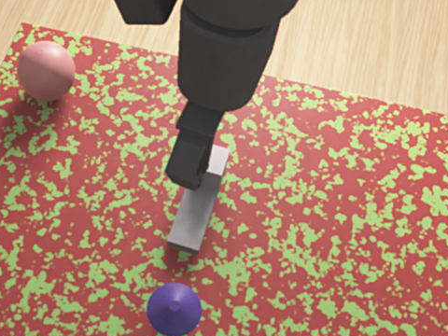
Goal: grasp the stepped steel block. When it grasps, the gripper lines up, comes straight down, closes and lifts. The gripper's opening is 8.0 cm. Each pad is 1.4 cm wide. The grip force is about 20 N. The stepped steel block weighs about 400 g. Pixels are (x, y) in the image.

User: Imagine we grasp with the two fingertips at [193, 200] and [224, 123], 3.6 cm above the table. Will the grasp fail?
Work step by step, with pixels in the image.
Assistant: Way in: clear.
The fingers overlap it by 0.5 cm from their tips.
Width at the pads: 2.6 cm
Once gripped, the pads press on it head-on.
Weight: about 400 g
Center of mass: [201, 189], 1.8 cm horizontally from the middle of where it's gripped
The pads can hold that.
Answer: No
